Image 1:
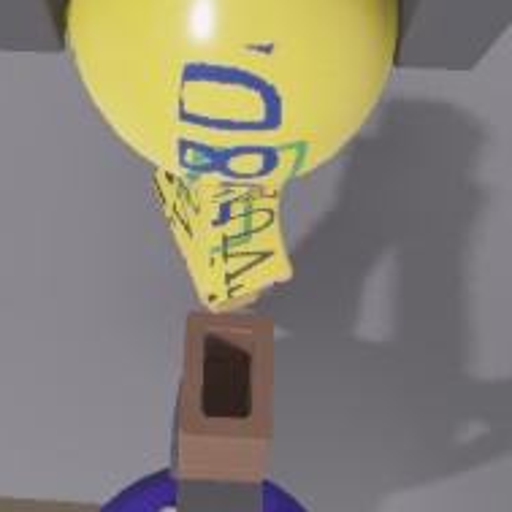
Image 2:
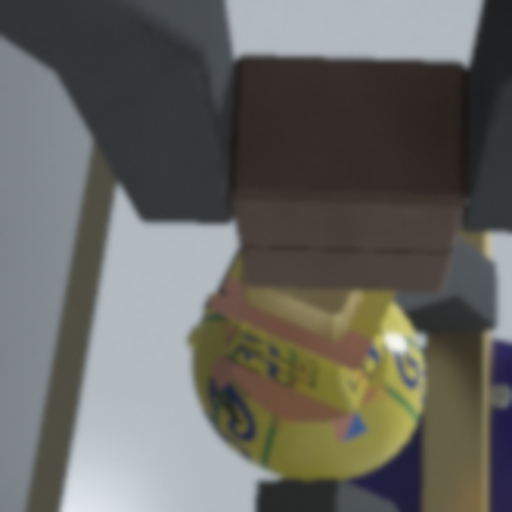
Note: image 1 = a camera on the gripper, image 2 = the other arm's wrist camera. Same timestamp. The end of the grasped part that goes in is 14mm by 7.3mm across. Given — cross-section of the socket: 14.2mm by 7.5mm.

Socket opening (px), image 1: [227, 372]
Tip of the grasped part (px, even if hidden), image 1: [219, 267]
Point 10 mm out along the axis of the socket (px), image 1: [231, 343]
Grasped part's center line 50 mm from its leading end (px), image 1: [229, 33]
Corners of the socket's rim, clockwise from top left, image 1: [205, 329], [253, 331], [251, 418], [201, 415]
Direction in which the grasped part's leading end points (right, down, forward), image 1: [-0.03, 0.60, 0.80]
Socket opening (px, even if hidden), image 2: [346, 227]
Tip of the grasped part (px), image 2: [301, 271]
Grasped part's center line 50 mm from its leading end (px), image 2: [308, 366]
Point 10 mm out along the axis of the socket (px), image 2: [345, 258]
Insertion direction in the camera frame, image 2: [0.02, -0.28, -0.96]
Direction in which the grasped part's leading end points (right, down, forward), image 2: [0.02, -0.27, -0.96]
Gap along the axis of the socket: 23 mm
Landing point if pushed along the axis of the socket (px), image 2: [296, 204]
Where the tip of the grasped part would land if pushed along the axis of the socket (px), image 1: [213, 340]
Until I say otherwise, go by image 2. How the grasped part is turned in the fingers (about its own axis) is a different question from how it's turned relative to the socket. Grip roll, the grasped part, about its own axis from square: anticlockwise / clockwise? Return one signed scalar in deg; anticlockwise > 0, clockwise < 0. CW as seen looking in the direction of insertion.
23
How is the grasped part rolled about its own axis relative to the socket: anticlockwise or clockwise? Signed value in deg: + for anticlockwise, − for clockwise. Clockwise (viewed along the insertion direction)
23
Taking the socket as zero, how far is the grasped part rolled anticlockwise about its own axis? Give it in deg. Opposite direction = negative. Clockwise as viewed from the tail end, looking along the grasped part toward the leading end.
23
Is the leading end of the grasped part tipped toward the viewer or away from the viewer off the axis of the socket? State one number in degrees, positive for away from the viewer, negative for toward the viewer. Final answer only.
-1
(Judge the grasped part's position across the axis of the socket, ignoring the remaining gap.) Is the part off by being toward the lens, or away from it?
Away from the lens, 3 mm.
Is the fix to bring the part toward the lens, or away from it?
Toward the lens, 3 mm.
